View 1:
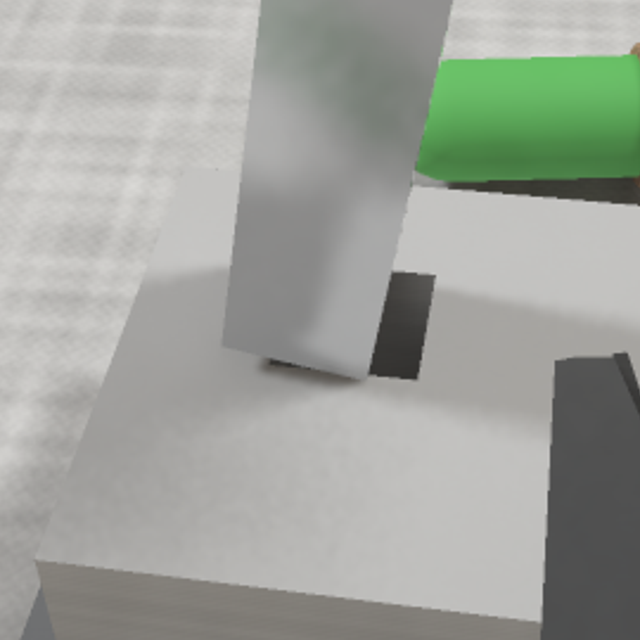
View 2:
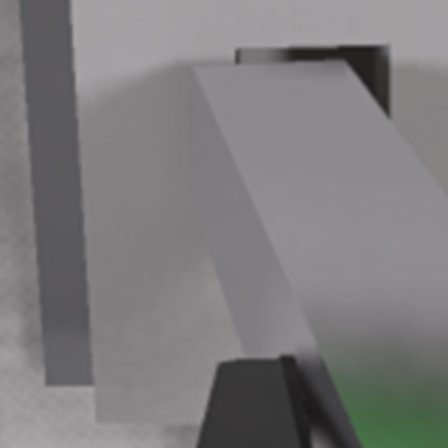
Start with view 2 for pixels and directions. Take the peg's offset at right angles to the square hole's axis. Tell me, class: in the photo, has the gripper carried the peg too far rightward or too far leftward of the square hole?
It has carried it too far leftward.
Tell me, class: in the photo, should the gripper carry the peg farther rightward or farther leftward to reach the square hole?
It should carry it farther rightward.
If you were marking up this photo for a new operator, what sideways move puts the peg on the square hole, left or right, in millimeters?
Right, 4.7 mm
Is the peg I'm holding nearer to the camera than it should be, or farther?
It's farther than it should be.
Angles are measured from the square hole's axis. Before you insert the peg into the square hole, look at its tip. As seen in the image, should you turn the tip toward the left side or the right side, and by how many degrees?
The right side, 9 degrees
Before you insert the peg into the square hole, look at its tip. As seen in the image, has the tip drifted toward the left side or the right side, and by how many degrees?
The left side, 9 degrees
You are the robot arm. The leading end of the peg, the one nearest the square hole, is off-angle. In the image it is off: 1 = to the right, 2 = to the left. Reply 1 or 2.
2
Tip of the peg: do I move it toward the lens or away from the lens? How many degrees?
Away from the lens, 4°
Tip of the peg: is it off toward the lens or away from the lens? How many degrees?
Toward the lens, 4°
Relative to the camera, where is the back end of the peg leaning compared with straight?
Away from the camera
